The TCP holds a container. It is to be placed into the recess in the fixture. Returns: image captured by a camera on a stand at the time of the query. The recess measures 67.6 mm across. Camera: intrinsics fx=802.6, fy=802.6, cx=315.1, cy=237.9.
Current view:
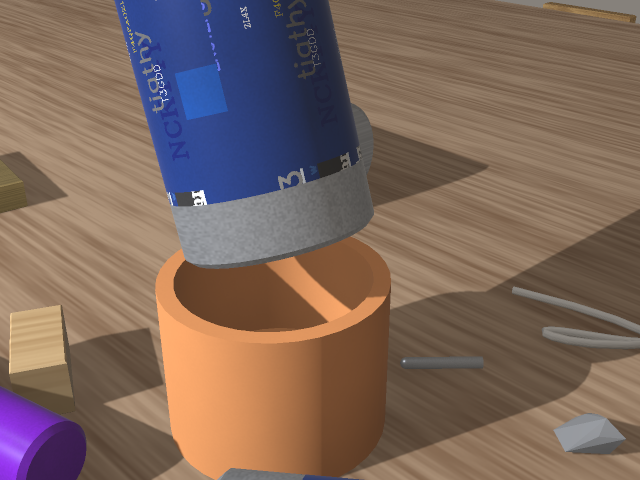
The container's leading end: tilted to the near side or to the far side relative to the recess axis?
Near side
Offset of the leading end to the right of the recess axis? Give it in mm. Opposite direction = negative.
2.7
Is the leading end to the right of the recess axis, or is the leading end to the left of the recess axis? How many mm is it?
Right, 2.7 mm
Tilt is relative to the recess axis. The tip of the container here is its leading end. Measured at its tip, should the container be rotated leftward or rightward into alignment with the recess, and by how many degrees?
Leftward, 12°
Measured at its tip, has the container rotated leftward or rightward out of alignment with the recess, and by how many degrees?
Rightward, 12°
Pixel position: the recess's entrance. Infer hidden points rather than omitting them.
(273,275)
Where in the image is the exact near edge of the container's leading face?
(276,260)
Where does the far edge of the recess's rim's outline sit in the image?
(272,230)
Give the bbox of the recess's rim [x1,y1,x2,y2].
[173, 230, 373, 332]
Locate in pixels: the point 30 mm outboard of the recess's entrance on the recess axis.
(271,195)
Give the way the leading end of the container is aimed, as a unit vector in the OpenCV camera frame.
[0.22, 0.95, 0.21]
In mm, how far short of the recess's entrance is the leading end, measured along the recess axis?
15.0 mm
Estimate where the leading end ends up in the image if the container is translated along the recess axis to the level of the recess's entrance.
(281,278)
